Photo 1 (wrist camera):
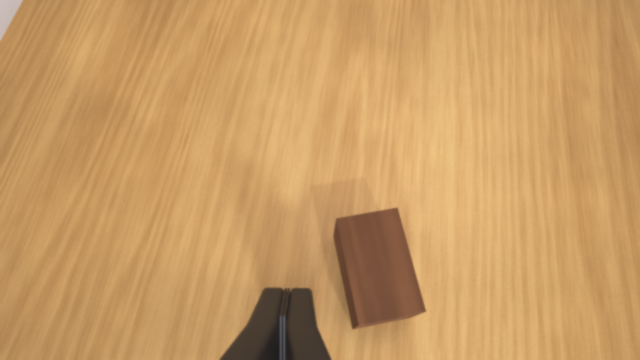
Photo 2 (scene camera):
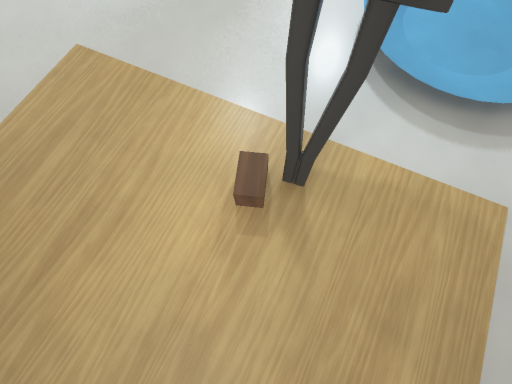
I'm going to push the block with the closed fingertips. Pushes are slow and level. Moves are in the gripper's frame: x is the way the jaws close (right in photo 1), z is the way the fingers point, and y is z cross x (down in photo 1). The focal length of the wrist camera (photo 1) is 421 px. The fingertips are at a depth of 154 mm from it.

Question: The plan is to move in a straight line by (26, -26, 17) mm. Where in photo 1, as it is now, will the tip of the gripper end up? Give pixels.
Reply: (356, 232)

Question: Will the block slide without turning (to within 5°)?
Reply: No.

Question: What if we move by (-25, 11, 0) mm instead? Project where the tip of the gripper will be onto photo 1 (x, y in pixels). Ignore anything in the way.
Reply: (219, 339)

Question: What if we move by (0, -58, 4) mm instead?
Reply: (288, 153)

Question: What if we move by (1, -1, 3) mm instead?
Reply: (289, 307)
